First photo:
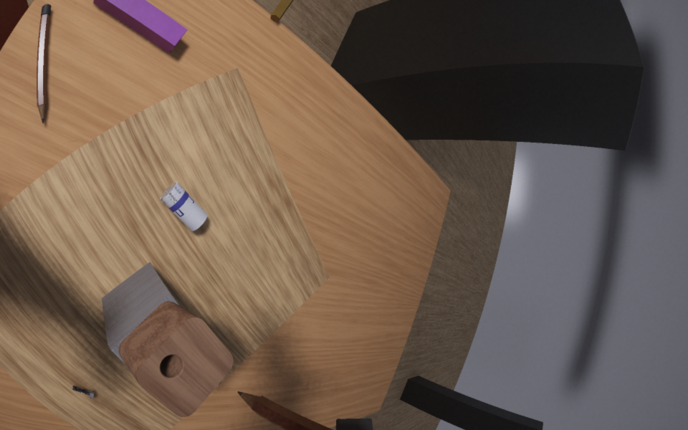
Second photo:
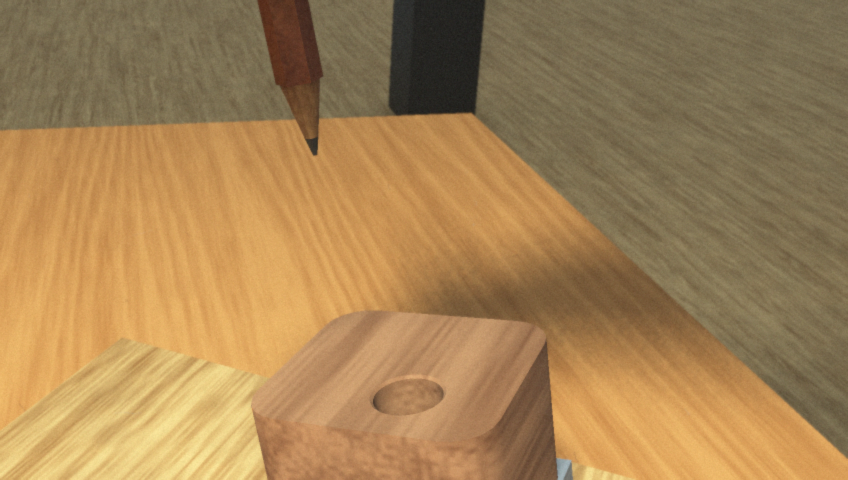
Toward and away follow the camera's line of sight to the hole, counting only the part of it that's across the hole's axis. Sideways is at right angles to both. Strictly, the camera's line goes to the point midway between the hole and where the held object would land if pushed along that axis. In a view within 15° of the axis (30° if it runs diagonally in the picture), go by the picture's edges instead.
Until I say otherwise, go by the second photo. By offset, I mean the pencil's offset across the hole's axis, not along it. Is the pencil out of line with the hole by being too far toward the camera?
No

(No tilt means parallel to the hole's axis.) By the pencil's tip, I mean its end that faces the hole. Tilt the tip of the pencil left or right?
Left

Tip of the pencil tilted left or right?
Right

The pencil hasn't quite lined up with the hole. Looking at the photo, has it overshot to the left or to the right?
It has overshot to the left.
